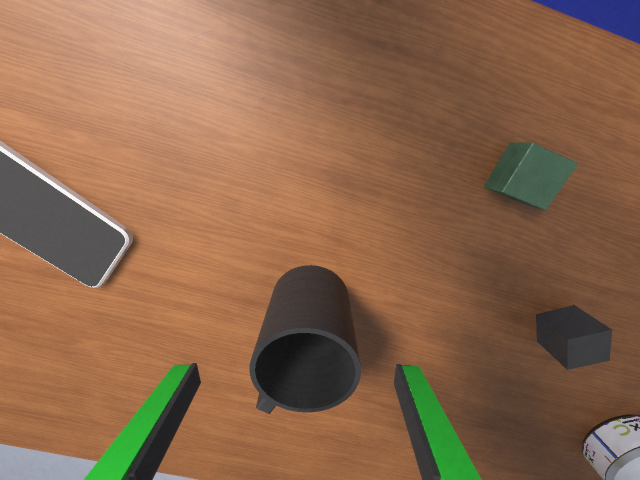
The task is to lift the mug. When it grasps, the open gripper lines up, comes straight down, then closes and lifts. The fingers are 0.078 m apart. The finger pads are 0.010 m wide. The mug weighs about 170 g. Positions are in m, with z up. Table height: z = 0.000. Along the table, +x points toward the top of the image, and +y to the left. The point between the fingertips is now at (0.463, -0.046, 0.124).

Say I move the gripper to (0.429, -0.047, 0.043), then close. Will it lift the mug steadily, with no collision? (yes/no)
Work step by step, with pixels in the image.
Open fingertips: (257, 316) and (363, 317)
Their height above the table: 0.043 m
Way in: clear.
The fingers overlap it by 0.037 m from their tips.
Width at the pads: 0.065 m
Once gripped, the pads press on it about 5° from head-on.
Weight: about 170 g
Center of mass: (304, 330), 0.020 m horizontally from the middle of where it's gripped
The pads can hold that.
Answer: yes
